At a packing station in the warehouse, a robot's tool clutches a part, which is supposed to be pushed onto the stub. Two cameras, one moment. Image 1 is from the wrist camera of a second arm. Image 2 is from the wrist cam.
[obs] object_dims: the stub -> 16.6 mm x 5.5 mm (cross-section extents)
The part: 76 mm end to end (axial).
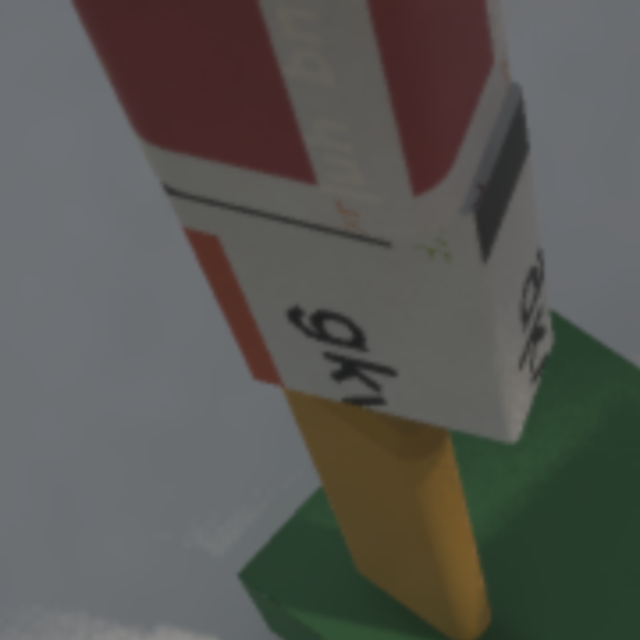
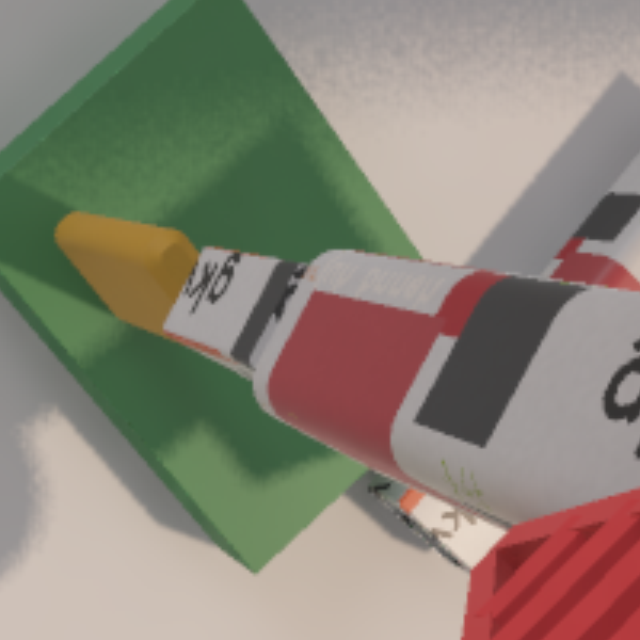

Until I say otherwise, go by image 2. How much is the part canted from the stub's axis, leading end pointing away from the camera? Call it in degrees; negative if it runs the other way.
1

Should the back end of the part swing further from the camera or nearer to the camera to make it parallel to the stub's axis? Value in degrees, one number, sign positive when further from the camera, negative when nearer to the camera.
1

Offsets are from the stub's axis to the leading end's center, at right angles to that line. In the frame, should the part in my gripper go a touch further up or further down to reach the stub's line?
up

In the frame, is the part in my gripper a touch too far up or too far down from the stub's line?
down

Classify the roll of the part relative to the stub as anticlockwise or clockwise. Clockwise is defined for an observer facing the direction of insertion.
Anticlockwise

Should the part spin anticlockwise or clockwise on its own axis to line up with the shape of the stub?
Clockwise

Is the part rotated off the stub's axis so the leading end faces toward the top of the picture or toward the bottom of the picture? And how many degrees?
0 degrees

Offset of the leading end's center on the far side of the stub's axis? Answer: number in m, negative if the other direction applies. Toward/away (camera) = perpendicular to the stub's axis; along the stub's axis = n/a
0.0051

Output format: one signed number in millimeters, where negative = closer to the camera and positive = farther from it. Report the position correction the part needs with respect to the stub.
-5.1
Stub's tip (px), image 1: (355, 382)
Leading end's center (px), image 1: (403, 359)
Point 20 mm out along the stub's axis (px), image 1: (293, 194)
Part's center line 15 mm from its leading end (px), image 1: (359, 210)
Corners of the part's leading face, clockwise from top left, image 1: (295, 274), (555, 337), (516, 447), (249, 381)
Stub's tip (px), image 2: (205, 298)
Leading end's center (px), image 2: (265, 334)
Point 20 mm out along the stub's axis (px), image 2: (286, 322)
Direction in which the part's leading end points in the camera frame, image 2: [-0.27, -0.21, 0.94]
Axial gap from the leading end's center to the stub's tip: 0.0059 m
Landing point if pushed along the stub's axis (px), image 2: (242, 326)
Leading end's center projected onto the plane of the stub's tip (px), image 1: (416, 406)
